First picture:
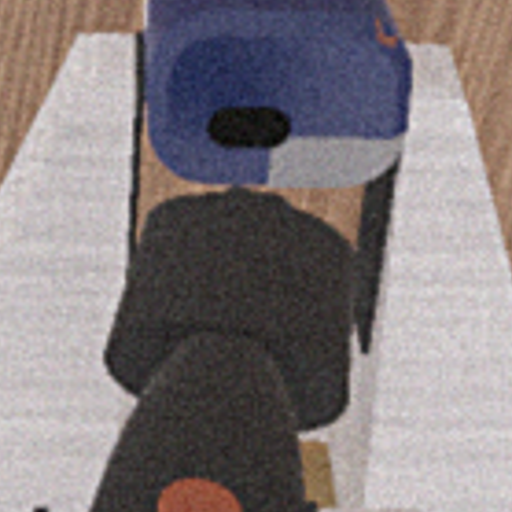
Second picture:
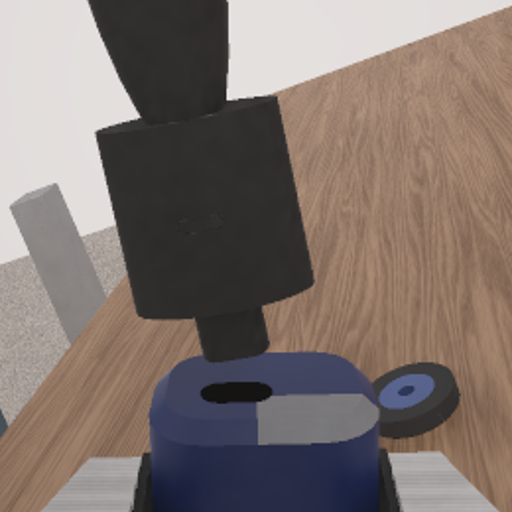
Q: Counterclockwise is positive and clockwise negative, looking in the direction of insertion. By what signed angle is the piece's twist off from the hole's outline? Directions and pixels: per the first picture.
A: -5°
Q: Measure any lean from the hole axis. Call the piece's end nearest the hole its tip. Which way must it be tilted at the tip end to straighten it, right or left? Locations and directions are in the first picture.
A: left
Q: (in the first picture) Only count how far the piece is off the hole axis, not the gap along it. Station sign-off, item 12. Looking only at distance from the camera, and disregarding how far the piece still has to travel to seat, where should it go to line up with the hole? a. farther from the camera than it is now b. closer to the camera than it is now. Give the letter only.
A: b
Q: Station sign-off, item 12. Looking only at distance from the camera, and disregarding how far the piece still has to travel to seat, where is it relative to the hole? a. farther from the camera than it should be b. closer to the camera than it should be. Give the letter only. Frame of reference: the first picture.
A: a
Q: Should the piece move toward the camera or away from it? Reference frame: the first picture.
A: toward
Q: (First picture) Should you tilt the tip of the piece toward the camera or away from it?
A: toward
